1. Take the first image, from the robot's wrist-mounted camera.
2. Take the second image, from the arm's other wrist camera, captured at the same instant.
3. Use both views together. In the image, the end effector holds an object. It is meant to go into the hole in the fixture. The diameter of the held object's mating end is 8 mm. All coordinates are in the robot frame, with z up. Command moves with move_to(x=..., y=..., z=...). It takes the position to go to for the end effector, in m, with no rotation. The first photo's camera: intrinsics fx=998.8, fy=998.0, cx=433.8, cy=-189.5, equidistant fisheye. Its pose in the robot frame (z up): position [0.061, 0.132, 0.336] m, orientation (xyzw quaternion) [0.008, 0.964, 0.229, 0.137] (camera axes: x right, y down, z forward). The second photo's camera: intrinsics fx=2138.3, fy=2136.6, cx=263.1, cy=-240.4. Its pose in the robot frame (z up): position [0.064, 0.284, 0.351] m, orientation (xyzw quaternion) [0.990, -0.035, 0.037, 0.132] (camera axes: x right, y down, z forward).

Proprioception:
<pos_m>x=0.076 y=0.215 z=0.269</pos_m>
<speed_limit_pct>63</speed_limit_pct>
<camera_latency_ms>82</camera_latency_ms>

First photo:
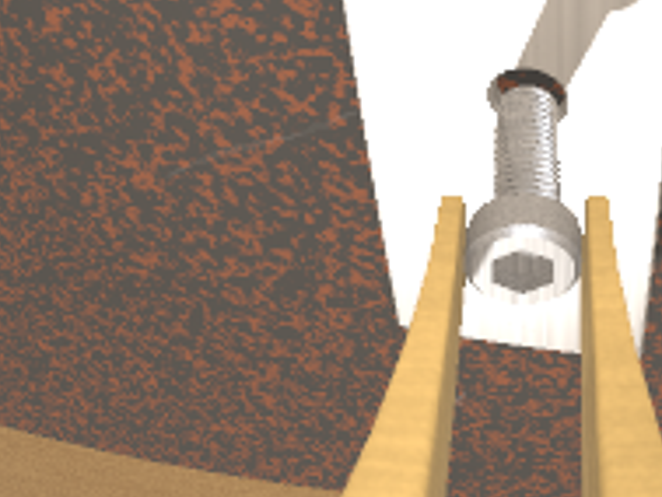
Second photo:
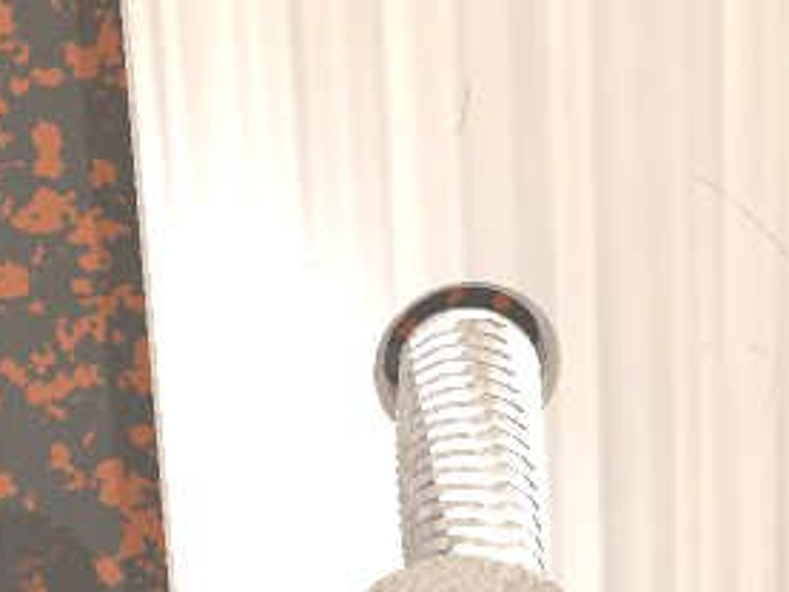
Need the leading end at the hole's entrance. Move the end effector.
move_to(x=0.076, y=0.214, z=0.268)
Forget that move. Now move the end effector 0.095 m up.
move_to(x=0.076, y=0.215, z=0.364)
